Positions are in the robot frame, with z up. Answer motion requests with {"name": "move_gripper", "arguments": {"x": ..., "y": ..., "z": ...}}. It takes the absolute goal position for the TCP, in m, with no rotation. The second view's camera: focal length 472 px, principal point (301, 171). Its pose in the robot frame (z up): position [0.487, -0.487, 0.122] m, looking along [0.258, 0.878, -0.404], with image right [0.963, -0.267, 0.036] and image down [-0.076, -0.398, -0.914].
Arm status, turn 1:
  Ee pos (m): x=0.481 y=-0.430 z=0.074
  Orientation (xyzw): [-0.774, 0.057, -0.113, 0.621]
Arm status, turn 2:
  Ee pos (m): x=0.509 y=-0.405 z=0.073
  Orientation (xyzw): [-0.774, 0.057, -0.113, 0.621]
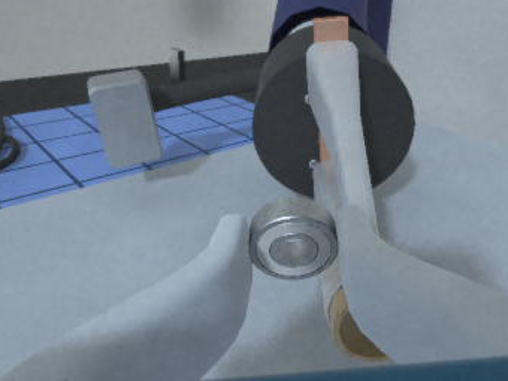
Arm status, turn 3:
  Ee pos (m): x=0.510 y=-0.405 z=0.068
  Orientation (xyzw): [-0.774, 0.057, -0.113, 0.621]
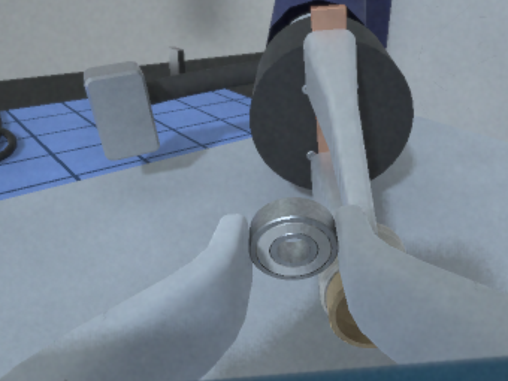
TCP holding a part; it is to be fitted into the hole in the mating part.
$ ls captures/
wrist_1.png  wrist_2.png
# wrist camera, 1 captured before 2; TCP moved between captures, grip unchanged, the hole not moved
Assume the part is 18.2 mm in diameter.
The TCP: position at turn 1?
x=0.481 y=-0.430 z=0.074
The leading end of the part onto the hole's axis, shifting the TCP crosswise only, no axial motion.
{"name": "move_gripper", "arguments": {"x": 0.530, "y": -0.410, "z": 0.042}}
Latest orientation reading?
[-0.774, 0.057, -0.113, 0.621]
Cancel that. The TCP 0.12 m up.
{"name": "move_gripper", "arguments": {"x": 0.510, "y": -0.405, "z": 0.188}}
